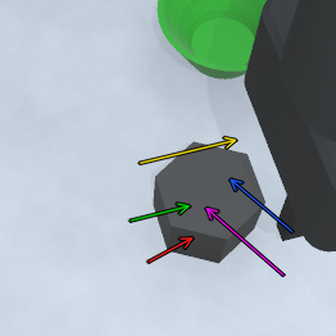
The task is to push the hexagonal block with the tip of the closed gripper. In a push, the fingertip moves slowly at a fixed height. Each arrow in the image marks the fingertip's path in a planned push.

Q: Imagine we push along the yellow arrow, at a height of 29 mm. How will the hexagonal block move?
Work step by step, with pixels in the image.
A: The push goes from (140, 163) to (235, 140).
In the image, it goes mostly right.
The center of mass is at (206, 203). Projected to the push's height, it's at (208, 194).
The push's line passes above the center of mass.
Pushing right, above the center of mass, turns it clockwise.
Answer: It slides, and turns clockwise by about 20° (seen from above).
